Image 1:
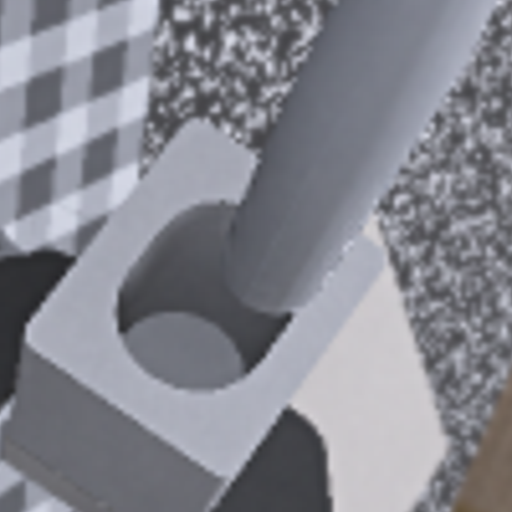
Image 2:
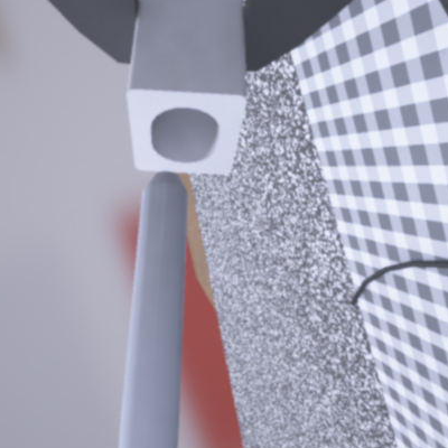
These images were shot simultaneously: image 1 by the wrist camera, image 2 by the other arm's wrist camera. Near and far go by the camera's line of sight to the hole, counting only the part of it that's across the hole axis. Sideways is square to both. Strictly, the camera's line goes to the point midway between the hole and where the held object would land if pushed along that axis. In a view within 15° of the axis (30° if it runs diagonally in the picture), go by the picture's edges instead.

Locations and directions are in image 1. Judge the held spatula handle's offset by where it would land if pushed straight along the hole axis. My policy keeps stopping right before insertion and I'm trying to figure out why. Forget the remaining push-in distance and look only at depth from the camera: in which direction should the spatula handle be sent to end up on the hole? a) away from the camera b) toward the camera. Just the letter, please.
b
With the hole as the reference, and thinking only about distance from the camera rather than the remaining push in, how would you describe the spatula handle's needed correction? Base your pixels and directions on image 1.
Closer to the camera
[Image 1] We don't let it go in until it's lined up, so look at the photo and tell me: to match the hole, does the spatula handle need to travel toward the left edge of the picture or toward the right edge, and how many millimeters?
Toward the left edge, 3.5 mm
